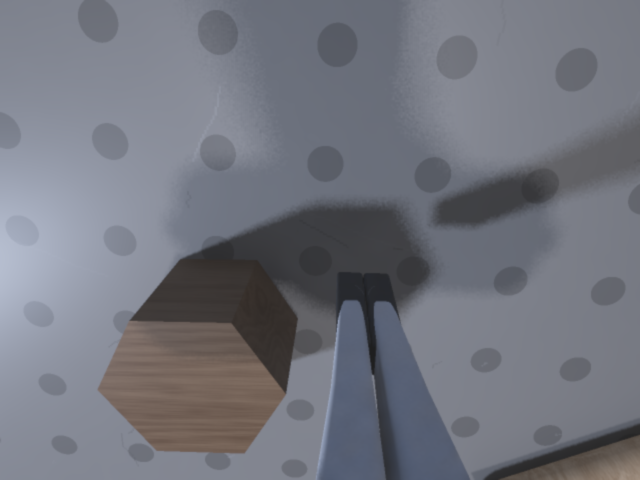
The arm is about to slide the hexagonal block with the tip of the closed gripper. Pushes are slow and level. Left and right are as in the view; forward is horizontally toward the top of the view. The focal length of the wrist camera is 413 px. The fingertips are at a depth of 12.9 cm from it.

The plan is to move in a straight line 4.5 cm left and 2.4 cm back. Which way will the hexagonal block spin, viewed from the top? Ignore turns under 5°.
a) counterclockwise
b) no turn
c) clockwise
b

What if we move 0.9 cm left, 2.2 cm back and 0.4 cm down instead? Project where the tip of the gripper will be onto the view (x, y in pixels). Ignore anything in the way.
(333, 336)

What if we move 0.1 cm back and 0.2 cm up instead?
(362, 290)
